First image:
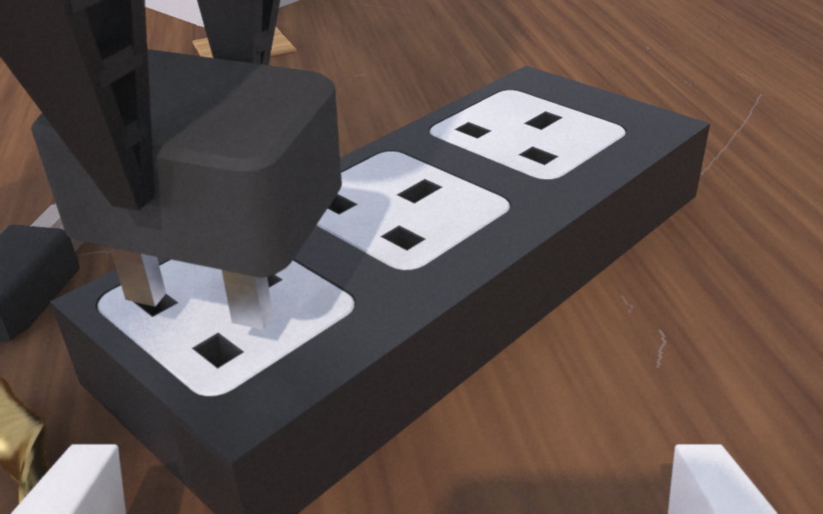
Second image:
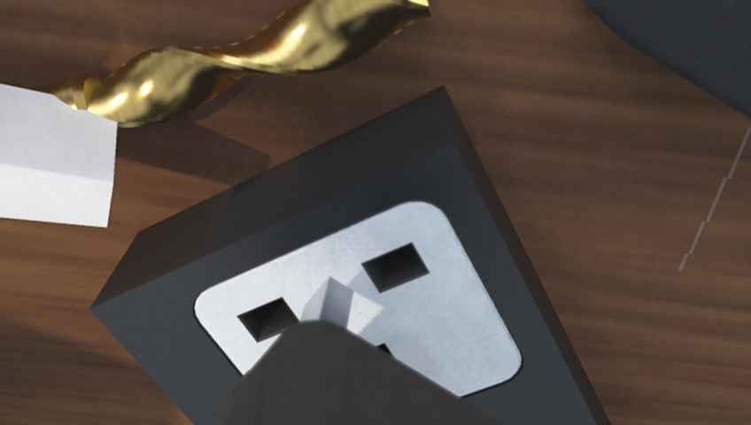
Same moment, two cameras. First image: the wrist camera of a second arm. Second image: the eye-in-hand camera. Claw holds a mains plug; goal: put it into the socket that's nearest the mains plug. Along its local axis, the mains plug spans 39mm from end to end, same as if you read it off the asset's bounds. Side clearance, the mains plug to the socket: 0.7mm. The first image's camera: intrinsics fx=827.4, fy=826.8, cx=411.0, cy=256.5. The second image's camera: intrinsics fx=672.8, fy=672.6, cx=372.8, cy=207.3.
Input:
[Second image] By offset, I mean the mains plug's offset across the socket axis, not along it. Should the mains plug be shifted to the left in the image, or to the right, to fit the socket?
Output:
It should be shifted to the right.
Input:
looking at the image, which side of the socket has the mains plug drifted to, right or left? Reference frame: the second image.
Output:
left
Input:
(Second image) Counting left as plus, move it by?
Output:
-2 mm
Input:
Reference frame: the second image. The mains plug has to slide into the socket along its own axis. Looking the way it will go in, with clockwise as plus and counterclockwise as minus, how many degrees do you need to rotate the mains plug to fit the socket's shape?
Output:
+27°
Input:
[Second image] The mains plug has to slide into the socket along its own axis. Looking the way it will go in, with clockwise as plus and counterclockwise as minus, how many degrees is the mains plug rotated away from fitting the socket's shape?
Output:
-27°
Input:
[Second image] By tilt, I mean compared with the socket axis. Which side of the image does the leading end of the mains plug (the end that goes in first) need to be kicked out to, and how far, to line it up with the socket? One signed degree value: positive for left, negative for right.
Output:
3°
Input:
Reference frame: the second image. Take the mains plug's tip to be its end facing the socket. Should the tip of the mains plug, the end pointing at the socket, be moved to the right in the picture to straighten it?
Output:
No
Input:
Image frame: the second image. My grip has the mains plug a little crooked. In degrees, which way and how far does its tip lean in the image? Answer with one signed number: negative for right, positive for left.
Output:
-3°
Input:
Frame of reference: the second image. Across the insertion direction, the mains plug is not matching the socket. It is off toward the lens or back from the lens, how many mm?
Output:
Back from the lens, 1 mm.
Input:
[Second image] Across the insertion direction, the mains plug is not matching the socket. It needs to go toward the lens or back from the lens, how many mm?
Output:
Toward the lens, 1 mm.
